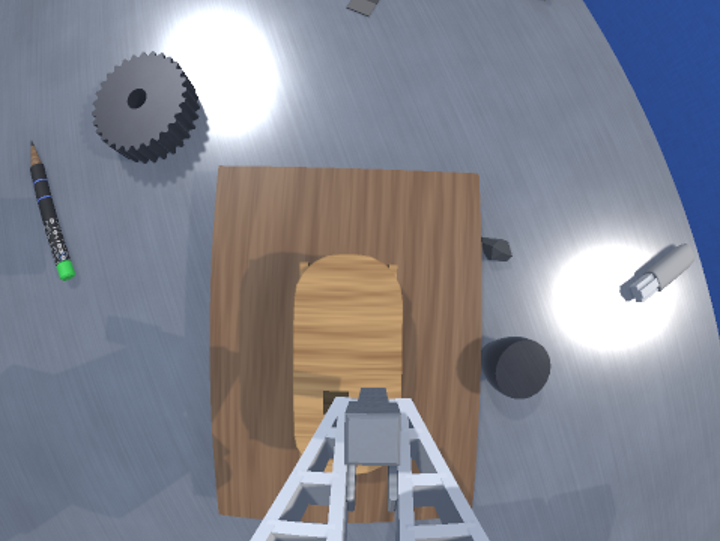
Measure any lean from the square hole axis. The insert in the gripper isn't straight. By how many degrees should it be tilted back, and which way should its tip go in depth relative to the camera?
7°, tip toward the camera

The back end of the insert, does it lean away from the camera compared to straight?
No

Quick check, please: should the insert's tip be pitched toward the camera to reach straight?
Yes

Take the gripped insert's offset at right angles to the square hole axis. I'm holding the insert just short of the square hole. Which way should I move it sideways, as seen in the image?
Left.

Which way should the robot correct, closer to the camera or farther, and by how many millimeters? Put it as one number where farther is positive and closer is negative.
+4.0 mm

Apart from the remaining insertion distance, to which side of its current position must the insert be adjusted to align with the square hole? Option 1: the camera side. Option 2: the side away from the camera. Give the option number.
2

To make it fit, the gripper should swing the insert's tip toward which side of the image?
Left

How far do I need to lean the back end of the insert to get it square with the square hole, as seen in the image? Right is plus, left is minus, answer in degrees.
4°
